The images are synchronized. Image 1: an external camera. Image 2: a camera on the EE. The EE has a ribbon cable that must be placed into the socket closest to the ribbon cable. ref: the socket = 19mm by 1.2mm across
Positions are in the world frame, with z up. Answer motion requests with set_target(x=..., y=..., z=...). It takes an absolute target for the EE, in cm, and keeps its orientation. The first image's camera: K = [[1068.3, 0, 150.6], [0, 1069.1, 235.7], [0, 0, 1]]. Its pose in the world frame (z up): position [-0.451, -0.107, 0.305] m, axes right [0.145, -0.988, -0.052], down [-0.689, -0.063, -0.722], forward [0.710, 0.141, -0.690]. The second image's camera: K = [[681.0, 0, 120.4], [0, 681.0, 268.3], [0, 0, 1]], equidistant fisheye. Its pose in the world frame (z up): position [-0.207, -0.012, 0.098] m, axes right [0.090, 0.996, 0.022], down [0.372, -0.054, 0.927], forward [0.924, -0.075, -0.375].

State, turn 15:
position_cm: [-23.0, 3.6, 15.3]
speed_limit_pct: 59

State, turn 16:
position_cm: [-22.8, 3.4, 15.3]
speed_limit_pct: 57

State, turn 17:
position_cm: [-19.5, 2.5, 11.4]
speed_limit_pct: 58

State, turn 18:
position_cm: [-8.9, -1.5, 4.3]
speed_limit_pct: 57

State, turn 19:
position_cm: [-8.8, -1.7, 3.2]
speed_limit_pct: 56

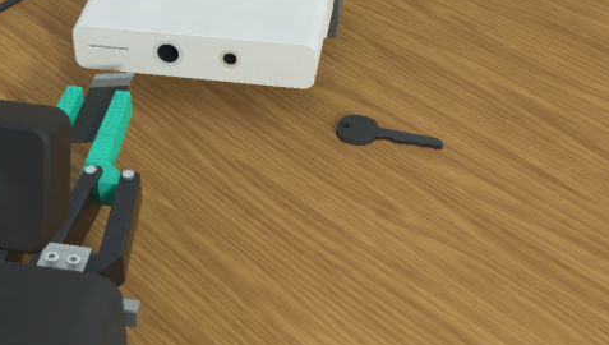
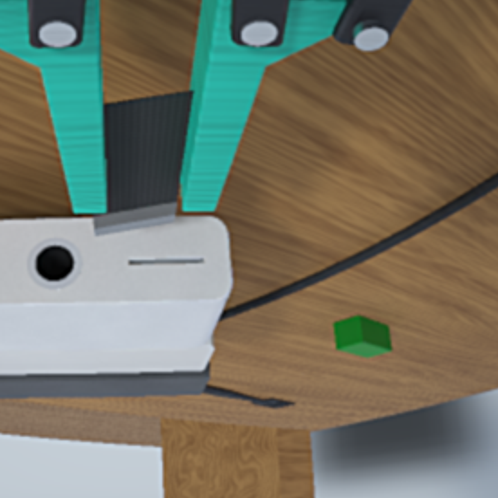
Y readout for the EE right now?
-1.7

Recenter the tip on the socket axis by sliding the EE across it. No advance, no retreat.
set_target(x=-8.7, y=-0.9, z=3.2)

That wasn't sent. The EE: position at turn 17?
[-19.5, 2.5, 11.4]
